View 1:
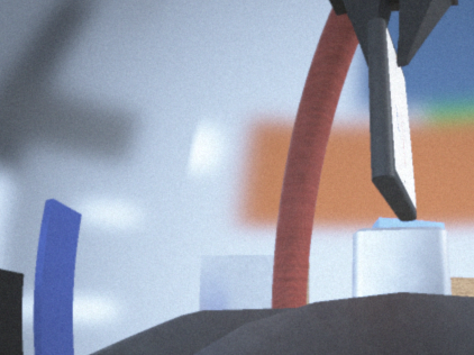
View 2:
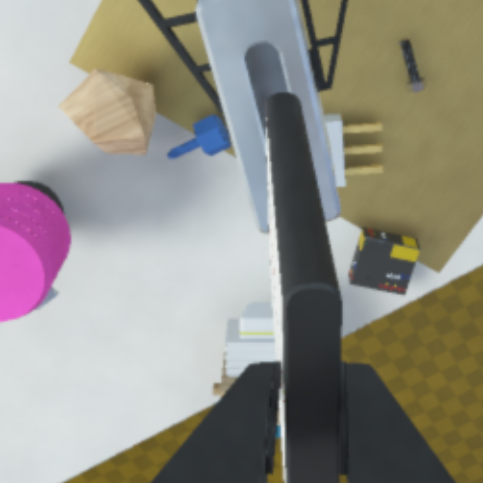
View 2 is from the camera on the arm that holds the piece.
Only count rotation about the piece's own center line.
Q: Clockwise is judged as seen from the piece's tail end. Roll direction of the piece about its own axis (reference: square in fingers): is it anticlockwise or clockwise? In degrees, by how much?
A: 0 degrees
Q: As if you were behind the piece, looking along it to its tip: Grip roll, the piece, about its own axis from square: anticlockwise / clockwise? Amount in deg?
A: 0 degrees
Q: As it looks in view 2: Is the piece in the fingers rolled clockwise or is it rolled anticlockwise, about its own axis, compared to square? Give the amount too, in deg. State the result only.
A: 0 degrees
